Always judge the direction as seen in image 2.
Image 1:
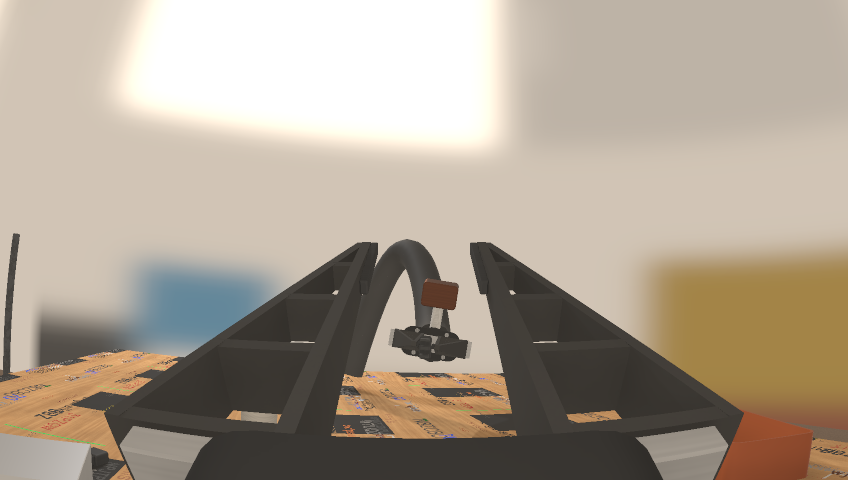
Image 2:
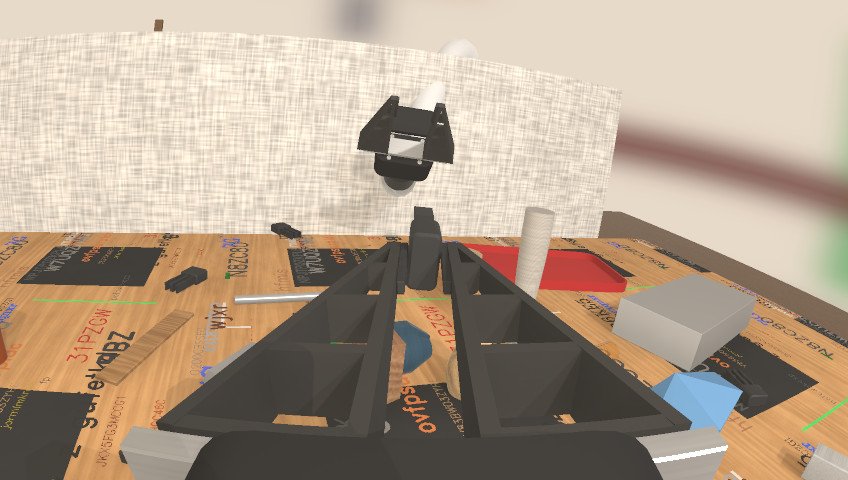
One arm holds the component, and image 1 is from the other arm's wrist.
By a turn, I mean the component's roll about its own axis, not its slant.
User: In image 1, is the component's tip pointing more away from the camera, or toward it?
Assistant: toward
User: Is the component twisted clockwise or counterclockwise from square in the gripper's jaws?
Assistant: clockwise
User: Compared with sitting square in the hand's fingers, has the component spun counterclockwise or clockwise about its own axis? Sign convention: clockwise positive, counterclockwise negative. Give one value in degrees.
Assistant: +6
